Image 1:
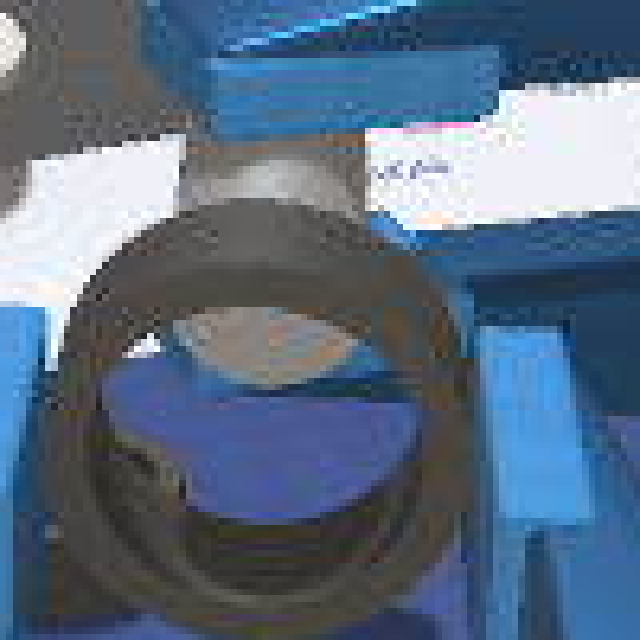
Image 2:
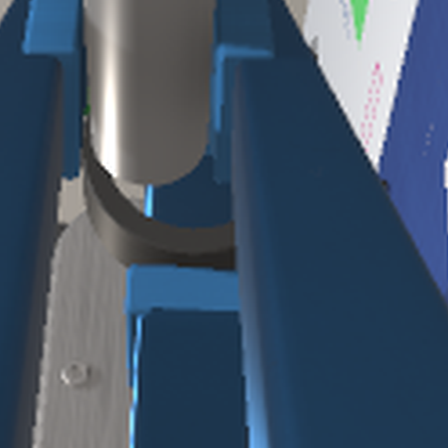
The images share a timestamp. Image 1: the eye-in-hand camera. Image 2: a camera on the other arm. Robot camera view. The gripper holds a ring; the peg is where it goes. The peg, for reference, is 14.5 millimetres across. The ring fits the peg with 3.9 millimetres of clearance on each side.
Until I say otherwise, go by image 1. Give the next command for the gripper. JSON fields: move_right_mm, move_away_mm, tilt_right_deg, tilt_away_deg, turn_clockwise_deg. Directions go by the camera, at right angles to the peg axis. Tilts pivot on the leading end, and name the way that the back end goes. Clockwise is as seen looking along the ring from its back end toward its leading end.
{"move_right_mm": 0.2, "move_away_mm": -5.6, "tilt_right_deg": 2, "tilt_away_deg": 0, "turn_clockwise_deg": 0}
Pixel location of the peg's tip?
(269, 294)
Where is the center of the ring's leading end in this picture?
(261, 383)
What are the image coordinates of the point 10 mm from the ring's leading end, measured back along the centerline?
(253, 458)
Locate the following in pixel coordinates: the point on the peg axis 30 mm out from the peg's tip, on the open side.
(259, 533)
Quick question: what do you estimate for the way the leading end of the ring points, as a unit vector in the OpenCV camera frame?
[0.07, -0.35, 0.94]
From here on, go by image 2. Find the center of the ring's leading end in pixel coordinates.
(194, 145)
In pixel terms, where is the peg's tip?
(149, 133)
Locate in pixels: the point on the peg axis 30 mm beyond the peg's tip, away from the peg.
(150, 250)
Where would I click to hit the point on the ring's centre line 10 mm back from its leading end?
(192, 184)
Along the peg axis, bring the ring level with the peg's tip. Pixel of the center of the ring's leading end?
(194, 133)
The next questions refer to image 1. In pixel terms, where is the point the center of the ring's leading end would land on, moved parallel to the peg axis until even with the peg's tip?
(262, 365)
